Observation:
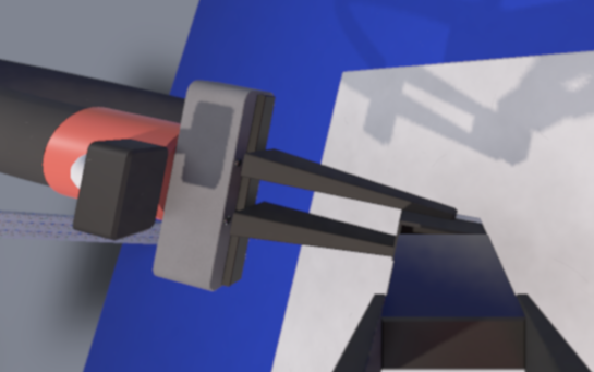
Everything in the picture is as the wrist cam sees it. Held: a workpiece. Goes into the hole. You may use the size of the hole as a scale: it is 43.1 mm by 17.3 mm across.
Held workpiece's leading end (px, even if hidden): [443, 250]
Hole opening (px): [440, 248]
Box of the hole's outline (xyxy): [395, 224, 484, 273]
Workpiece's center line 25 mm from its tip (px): [445, 271]
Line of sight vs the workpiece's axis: 19 deg
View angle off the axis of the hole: 19 deg
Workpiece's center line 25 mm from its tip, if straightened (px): [445, 271]
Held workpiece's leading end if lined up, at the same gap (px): [441, 266]
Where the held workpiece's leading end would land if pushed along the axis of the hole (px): [441, 234]

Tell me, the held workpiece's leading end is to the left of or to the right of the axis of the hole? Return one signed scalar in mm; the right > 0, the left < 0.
2

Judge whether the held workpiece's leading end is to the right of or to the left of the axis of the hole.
Right

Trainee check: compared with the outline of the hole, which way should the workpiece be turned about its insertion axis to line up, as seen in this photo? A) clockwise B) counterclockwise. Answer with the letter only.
A

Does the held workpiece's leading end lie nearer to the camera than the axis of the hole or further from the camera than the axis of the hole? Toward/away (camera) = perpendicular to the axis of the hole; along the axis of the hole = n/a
Nearer

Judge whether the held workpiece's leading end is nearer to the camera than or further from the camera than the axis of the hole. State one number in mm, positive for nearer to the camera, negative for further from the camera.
7

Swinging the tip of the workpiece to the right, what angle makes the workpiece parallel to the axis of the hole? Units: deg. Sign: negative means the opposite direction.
0

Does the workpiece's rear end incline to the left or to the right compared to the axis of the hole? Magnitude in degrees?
0 deg

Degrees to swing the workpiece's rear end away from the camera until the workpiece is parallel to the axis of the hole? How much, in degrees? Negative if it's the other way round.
0
